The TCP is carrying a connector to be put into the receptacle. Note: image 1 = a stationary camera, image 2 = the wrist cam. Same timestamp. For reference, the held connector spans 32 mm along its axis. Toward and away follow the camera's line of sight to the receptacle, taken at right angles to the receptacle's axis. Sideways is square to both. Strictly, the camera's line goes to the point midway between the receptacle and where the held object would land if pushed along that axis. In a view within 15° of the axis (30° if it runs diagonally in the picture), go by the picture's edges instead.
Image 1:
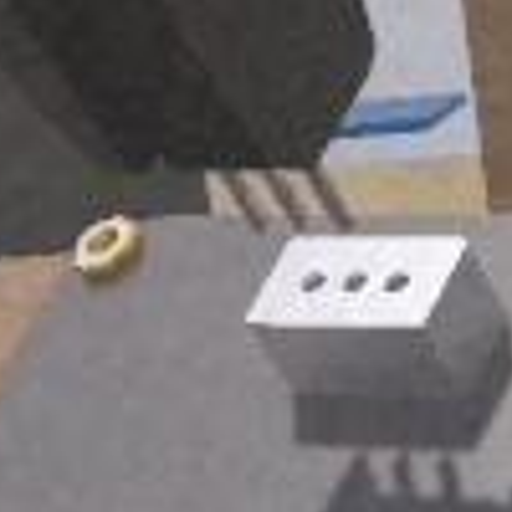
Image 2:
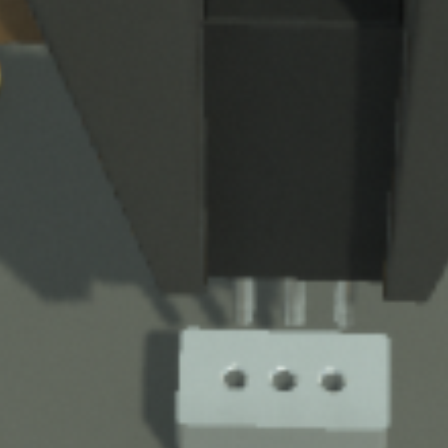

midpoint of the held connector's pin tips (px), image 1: x=303, y=225
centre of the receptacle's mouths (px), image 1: x=354, y=281
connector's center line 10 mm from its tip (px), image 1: x=238, y=119
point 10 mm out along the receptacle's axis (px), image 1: x=291, y=178
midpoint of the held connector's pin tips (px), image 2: x=293, y=318
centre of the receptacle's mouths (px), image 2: x=283, y=378
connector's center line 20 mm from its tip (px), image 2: x=300, y=126
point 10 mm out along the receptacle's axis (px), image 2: x=286, y=295
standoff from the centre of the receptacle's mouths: 6.3 mm
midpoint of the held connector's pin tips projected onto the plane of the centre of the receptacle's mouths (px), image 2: x=292, y=370
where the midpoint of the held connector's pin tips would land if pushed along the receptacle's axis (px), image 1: x=343, y=289
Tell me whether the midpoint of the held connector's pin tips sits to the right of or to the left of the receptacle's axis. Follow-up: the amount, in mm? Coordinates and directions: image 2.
right, 0.6 mm
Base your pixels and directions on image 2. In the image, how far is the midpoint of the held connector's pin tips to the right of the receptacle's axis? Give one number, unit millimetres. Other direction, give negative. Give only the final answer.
0.6
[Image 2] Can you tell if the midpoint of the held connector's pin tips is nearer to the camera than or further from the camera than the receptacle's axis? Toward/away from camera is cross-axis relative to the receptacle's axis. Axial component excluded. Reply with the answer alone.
further
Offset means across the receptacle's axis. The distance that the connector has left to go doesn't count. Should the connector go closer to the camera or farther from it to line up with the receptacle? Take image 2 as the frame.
Closer
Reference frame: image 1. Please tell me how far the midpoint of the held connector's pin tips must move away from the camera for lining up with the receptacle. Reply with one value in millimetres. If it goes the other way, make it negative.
0.1
